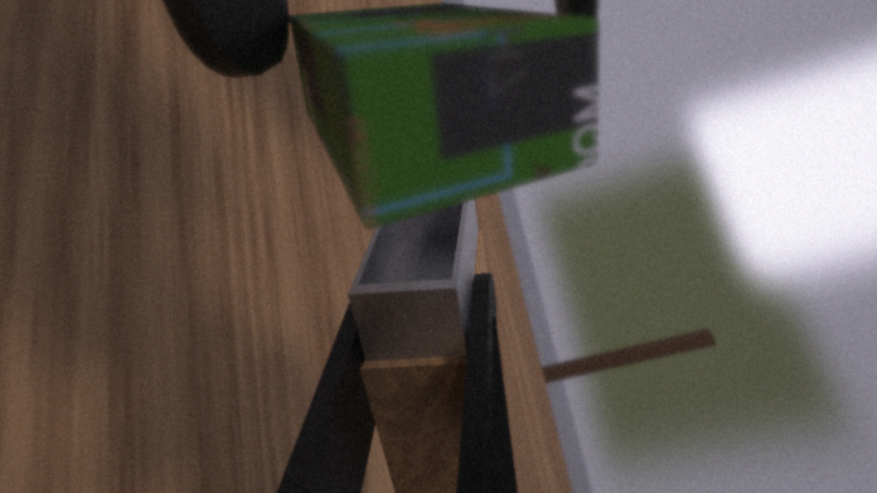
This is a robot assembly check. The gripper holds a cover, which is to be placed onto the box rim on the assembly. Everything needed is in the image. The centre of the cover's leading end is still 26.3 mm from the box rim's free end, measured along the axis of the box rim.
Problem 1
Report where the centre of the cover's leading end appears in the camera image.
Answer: [424, 134]

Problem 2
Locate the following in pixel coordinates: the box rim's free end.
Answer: [420, 225]

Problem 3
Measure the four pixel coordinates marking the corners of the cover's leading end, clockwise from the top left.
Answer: [307, 114], [451, 89], [597, 165], [366, 232]

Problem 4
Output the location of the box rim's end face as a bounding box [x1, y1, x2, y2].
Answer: [347, 176, 471, 294]

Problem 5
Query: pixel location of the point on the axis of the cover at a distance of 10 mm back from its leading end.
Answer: [415, 53]

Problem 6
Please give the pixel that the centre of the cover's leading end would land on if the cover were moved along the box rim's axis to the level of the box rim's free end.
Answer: [450, 298]

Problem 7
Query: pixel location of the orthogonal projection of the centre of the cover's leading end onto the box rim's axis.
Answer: [395, 88]

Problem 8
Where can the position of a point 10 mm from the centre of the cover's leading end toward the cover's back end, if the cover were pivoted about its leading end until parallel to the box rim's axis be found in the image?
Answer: [411, 55]

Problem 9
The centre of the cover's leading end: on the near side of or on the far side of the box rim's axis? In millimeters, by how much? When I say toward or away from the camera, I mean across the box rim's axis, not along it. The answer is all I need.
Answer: 19 mm to the near side

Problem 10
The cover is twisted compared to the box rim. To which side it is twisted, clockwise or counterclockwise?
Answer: Counterclockwise

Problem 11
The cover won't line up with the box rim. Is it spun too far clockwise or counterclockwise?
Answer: It's spun 28.7° too far counterclockwise.

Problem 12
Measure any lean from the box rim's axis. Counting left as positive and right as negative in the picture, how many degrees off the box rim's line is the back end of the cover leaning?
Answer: -2.7°

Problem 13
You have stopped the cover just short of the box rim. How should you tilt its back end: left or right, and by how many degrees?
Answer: Left, 2.7°

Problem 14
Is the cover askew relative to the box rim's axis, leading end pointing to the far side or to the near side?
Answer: near side

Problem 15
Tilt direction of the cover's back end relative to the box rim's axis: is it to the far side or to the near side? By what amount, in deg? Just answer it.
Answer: 5.2° to the far side

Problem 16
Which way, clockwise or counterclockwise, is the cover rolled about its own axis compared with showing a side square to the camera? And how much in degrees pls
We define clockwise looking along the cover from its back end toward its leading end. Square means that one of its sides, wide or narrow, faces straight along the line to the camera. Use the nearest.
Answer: 16.8° counterclockwise
